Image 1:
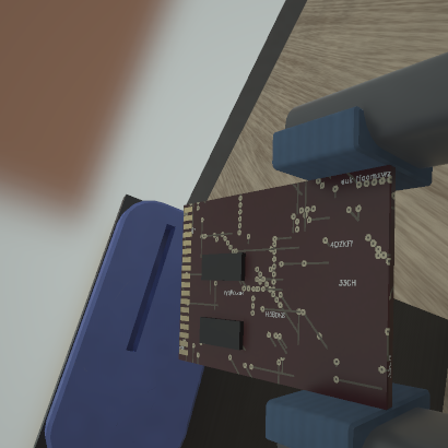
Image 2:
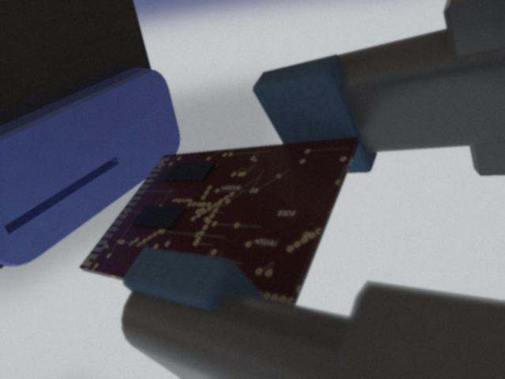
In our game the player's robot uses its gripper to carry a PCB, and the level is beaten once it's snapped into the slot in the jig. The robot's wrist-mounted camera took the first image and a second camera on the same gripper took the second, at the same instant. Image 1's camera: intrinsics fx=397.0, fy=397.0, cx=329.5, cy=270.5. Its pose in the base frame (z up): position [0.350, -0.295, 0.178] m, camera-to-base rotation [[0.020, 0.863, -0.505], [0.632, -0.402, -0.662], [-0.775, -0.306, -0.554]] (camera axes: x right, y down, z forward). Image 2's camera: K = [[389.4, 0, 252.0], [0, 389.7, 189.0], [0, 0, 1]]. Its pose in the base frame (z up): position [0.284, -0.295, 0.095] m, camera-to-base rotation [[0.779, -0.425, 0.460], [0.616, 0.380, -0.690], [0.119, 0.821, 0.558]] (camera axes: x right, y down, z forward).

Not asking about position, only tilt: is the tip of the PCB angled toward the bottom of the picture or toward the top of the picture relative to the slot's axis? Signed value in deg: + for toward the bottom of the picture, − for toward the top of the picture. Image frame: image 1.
-3
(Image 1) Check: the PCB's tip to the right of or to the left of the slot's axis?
right
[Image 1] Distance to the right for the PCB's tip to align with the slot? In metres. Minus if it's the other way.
-0.0014
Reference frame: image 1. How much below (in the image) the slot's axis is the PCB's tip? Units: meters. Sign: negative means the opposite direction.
0.0004
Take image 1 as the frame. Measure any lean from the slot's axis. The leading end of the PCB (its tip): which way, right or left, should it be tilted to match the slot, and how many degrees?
Right, 15°
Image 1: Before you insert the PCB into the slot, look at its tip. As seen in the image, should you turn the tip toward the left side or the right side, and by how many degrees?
The right side, 15 degrees
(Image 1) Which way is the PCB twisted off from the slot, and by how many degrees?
Counterclockwise, 16°
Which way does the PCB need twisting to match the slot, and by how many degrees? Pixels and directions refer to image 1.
Clockwise, 16°
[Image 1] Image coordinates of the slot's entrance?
x=152, y=285
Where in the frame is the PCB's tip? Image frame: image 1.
x=183, y=281
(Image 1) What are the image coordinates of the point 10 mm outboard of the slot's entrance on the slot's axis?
x=161, y=283
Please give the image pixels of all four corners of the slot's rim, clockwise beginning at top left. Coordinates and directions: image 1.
x=167, y=223, x=175, y=227, x=136, y=352, x=125, y=350
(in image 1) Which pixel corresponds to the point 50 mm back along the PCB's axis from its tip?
x=350, y=285
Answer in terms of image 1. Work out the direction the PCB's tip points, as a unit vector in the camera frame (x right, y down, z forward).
[-0.78, 0.01, 0.62]
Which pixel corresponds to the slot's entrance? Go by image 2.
x=68, y=191
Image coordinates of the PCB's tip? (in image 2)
x=127, y=207
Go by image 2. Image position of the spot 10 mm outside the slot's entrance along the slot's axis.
x=90, y=198
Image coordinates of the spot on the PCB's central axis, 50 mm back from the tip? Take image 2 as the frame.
x=289, y=214
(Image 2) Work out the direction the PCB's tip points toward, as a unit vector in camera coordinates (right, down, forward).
[-0.78, 0.01, 0.62]
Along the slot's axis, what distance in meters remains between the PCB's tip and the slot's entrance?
0.0257 m
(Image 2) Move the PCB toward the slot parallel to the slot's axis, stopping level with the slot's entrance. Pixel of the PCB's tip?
x=66, y=186
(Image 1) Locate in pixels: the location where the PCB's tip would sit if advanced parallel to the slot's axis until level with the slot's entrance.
x=157, y=287
